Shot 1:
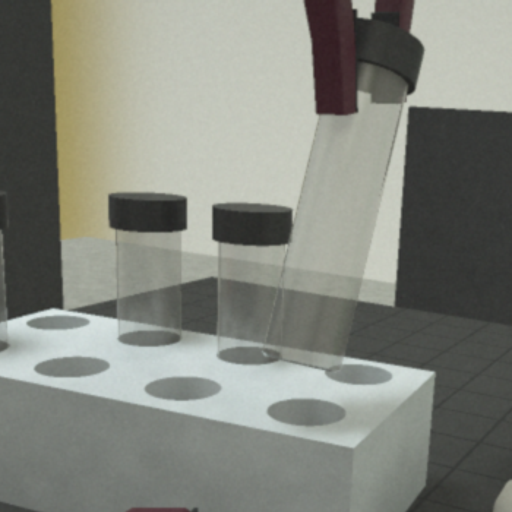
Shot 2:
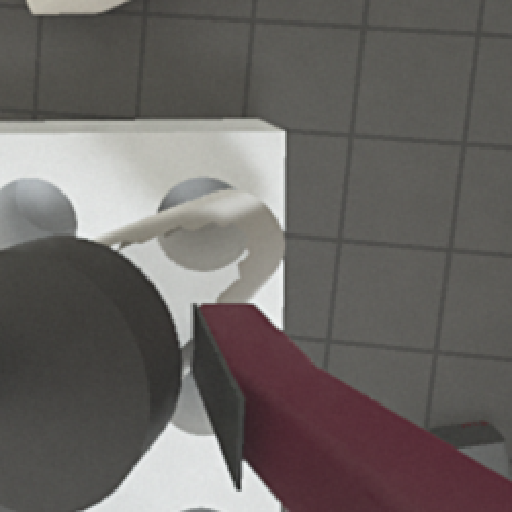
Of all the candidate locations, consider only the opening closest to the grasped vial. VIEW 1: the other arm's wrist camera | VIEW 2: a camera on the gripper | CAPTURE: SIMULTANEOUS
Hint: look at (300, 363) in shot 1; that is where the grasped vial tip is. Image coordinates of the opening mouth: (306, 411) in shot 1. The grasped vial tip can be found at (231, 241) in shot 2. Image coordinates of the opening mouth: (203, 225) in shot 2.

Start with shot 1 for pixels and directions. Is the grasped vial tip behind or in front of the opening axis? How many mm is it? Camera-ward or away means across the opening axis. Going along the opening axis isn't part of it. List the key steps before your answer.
Shot 1: leading end at (300, 363), opening at (306, 411)
Shot 2: leading end at (231, 241), opening at (203, 225)
Let g be the gap along the axis, d the offset away from shot 1's camera, and s the offset to the right in shot 1
s ≈ -2.6 mm
In shot 1 it looks 15.4 mm out along the axis: 0.94 g + 0.35 d = 15.4
In shot 2 it looks 5.6 mm across the axis (right is positive): -0.99 d - 0.14 s = 5.6
Solving: g = 18.4 mm, d = -5.3 mm
Answer: In front, 5.3 mm

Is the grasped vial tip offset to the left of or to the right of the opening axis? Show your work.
Leading end at (300, 363), opening at (306, 411)
Gap along the axis ≈ 18.4 mm
Pushed straight in, it lands at (298, 416)
Its miss has a component of 7.7 px to the left
Scale that way ≈ 3.0 px/mm
Offset = 7.7 / 3.0 = 2.6 mm
Answer: Left

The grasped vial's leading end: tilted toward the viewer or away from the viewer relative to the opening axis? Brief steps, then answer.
If it were straight, the grasped vial would be seen about 73° from end-on
It's seen about 88° from end-on
Its back end leans 88 - 73 = 15° away from the viewer, so its leading end points toward the viewer
Answer: Toward
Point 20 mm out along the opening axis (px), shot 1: (309, 354)
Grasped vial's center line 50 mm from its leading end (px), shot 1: (336, 215)
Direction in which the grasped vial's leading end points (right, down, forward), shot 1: [-0.23, 0.97, -0.02]
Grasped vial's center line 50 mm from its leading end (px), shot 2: (172, 281)
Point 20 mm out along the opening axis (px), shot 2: (208, 241)
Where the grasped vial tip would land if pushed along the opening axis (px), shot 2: (224, 225)

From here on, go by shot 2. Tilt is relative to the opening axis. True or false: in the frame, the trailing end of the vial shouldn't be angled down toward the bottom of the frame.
False

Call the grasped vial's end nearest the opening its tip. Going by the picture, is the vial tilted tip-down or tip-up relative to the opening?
tip-down
